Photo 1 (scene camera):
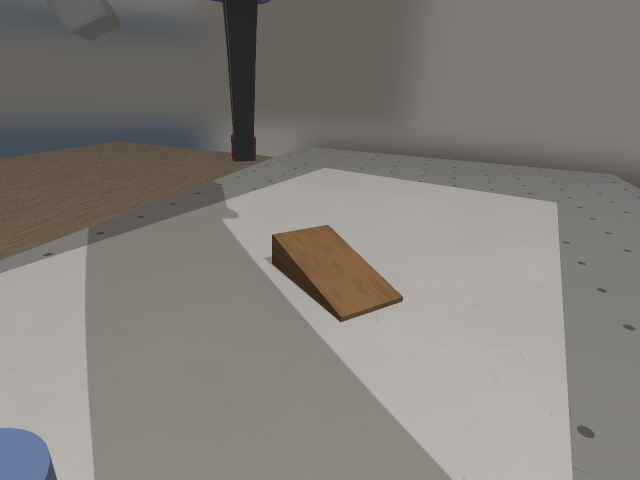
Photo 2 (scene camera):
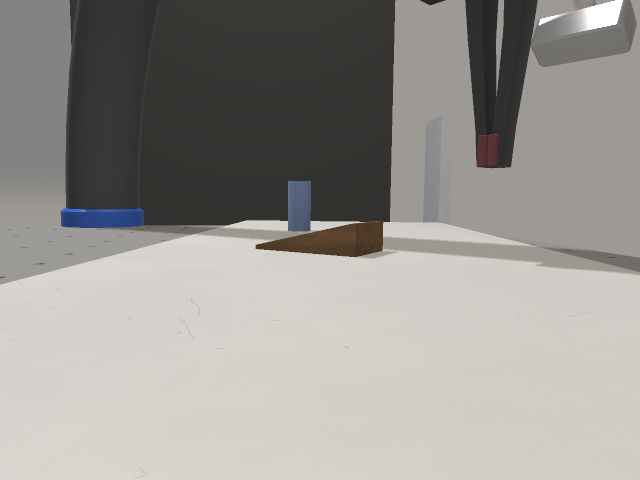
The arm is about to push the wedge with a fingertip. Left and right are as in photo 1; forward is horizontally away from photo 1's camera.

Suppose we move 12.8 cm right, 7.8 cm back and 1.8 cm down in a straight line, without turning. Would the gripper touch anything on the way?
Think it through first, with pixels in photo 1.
Path of the gripper's tip: [243, 159] to [435, 221]
Height above the table: 5.5 cm to 3.7 cm
Nothing is in the way.
Answer: No
